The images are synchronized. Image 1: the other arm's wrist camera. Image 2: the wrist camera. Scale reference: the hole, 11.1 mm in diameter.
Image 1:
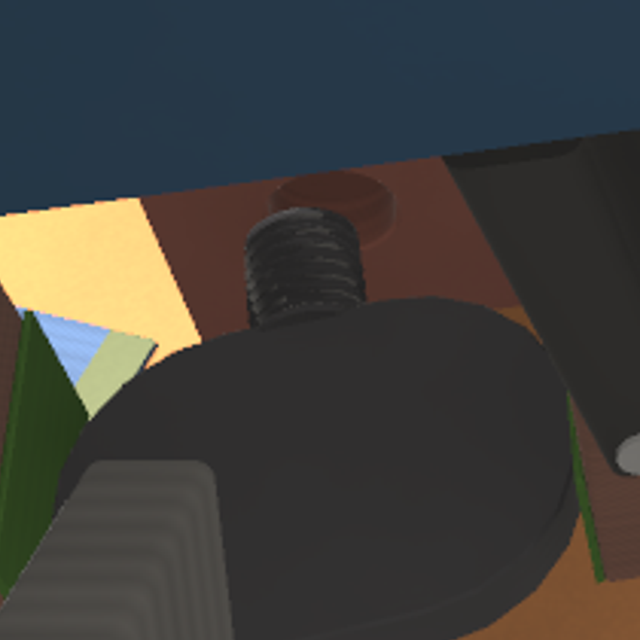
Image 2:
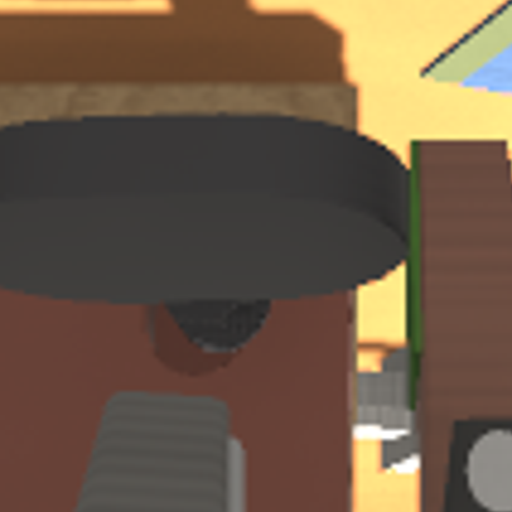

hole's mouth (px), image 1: (332, 215)
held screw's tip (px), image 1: (301, 240)
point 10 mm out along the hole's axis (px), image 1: (331, 307)
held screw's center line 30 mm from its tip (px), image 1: (331, 548)
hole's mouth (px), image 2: (200, 307)
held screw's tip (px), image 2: (225, 298)
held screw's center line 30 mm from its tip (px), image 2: (161, 192)
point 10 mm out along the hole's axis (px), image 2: (188, 281)
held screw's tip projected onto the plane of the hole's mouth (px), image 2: (227, 303)
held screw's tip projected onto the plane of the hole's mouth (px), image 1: (301, 222)
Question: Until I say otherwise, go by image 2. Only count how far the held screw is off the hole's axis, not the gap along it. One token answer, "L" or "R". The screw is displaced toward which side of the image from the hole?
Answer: R
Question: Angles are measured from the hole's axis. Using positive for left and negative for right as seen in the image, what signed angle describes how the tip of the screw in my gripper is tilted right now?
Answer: -5°
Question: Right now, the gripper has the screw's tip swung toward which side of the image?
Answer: Right
